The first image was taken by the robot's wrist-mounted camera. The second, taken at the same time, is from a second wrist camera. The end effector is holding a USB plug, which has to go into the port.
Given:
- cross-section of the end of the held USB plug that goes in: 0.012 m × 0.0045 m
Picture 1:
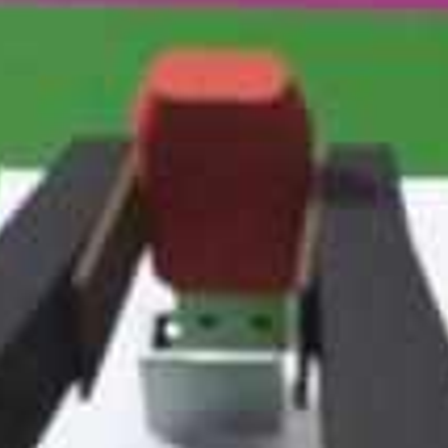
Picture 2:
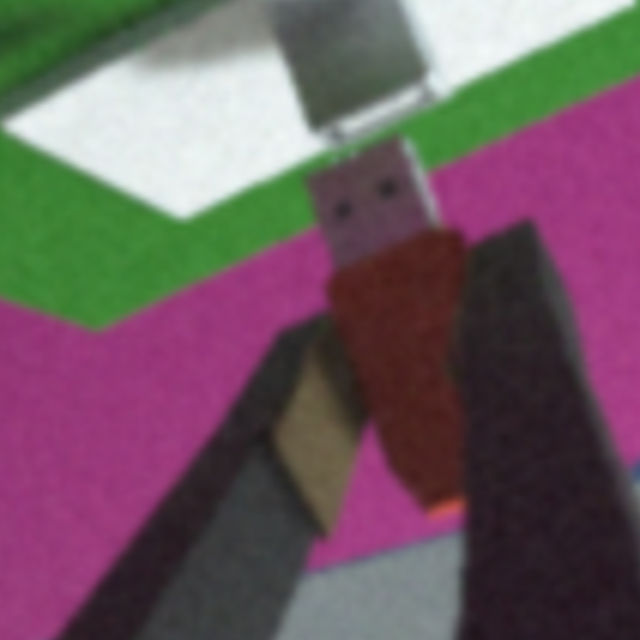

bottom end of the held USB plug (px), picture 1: (238, 335)
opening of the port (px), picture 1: (210, 332)
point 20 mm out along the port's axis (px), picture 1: (200, 216)
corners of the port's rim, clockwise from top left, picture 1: (154, 312), (270, 315), (267, 353), (150, 350)
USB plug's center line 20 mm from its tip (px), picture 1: (229, 215)
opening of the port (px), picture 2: (381, 115)
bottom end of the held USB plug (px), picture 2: (356, 158)
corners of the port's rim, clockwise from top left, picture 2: (323, 133), (423, 85), (438, 98), (340, 145)
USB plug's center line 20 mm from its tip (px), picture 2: (416, 323)
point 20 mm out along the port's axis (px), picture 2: (440, 274)
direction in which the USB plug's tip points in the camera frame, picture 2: [-0.35, -0.90, 0.25]
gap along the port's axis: 5 mm
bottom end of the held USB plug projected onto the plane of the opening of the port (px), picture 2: (341, 119)
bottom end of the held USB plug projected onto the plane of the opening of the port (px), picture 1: (240, 363)
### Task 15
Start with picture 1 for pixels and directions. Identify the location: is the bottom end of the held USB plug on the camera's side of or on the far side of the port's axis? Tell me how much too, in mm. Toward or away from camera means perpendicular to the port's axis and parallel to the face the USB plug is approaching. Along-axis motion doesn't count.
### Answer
4 mm to the camera's side
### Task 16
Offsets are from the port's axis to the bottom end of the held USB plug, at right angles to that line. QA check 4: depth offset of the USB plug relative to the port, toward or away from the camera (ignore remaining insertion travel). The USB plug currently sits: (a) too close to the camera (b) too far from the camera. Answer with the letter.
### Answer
a
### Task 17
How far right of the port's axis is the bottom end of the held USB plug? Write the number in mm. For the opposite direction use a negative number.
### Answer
3
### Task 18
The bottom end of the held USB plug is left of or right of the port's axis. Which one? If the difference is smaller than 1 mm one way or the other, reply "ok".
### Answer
right
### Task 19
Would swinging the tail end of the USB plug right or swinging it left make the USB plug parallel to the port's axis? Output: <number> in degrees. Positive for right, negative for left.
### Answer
0
